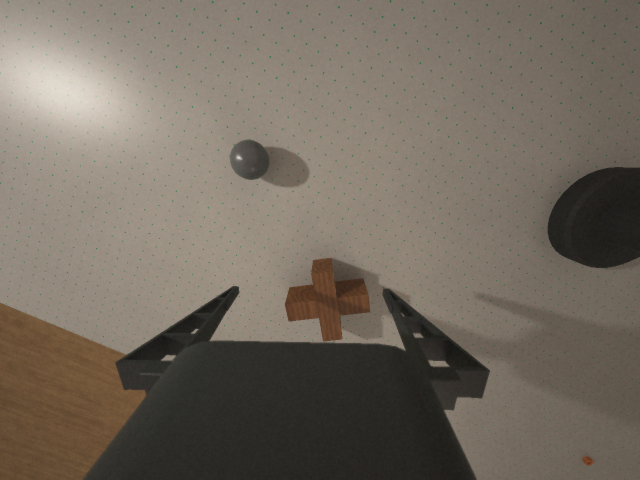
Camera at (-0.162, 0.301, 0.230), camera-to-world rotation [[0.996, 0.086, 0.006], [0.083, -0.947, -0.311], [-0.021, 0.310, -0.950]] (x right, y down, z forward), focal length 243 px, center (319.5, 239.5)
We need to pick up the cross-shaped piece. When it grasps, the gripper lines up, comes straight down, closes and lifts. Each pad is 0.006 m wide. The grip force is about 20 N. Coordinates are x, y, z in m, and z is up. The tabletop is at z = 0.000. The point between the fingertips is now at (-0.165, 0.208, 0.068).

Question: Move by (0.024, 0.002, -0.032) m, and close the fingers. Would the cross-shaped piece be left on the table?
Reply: Yes.

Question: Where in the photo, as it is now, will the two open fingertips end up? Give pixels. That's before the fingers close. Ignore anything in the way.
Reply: (278, 271) and (402, 273)
